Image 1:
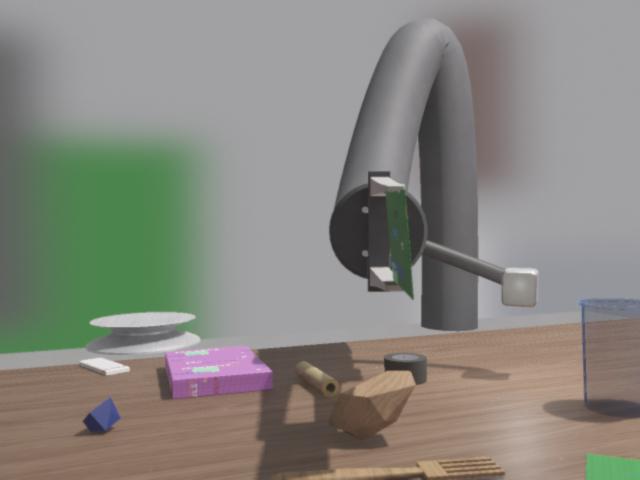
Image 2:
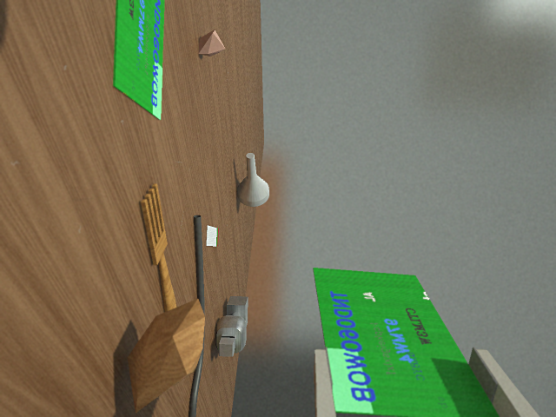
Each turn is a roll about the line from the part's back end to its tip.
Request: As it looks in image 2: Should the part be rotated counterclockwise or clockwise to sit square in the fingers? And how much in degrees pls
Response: 5° counterclockwise
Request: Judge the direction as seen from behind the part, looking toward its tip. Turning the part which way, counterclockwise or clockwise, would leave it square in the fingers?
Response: counterclockwise
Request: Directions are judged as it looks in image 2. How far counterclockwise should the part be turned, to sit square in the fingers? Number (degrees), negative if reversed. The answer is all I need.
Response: +5
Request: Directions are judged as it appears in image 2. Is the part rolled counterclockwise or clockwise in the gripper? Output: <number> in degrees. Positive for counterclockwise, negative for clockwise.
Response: -5
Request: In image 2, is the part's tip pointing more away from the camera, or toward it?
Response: away
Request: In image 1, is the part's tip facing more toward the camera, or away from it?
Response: toward
